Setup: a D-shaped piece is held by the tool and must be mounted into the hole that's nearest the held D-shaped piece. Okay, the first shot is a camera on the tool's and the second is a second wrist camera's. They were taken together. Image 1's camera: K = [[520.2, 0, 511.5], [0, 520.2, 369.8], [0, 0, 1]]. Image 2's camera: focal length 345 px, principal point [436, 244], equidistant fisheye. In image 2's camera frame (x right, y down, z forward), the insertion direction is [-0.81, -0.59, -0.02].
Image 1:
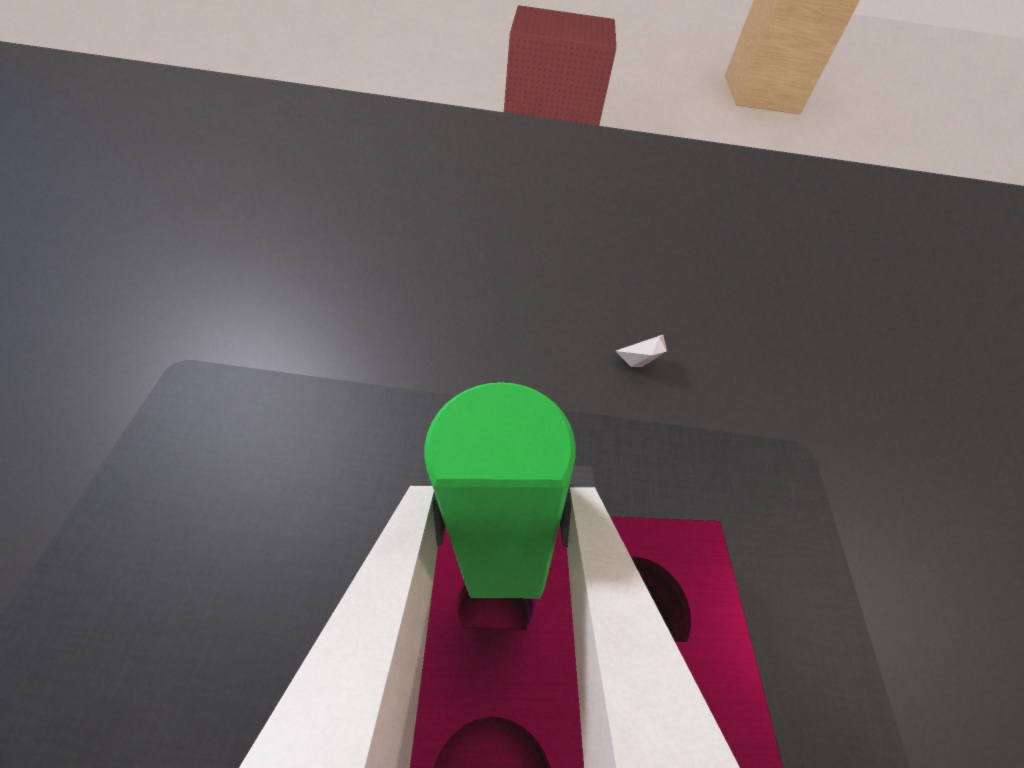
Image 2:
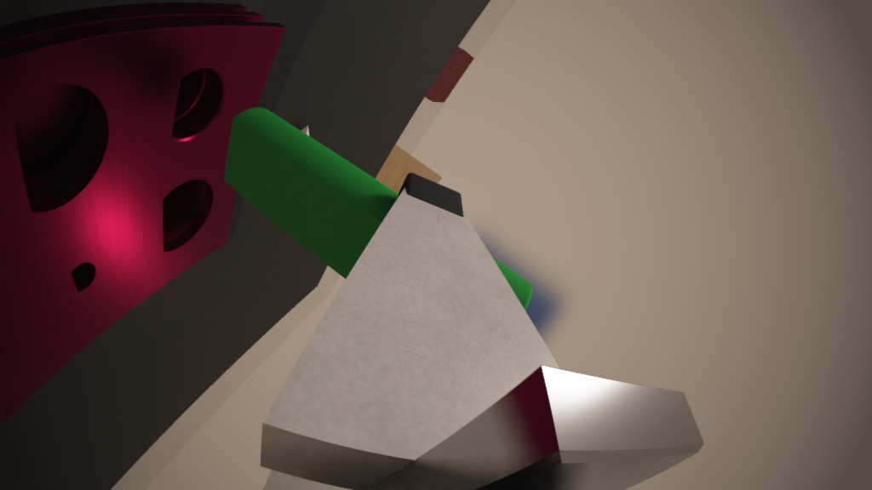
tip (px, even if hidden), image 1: [505, 573]
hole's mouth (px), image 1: [496, 603]
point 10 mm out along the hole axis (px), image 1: [497, 597]
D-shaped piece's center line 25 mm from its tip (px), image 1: [504, 557]
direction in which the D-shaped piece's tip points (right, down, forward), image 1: [0.00, 0.56, 0.83]
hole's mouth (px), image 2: [195, 105]
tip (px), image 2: [244, 144]
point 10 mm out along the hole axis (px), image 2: [206, 115]
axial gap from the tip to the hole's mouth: 35.1 mm
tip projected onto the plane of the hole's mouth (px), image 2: [199, 107]
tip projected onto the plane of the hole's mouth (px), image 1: [499, 597]
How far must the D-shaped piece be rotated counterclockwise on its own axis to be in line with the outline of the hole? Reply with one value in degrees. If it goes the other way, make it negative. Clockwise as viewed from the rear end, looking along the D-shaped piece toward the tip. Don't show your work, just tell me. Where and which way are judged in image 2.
0
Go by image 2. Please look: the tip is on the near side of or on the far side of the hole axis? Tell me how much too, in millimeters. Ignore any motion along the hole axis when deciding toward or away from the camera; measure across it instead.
2.9 mm to the far side
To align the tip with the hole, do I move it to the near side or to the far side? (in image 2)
near side
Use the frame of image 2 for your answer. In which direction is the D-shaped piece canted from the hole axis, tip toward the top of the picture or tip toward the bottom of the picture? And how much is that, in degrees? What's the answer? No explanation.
1° down
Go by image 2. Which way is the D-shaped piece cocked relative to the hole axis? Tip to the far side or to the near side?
far side
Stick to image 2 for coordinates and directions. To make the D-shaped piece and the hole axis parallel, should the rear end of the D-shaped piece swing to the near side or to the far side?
far side
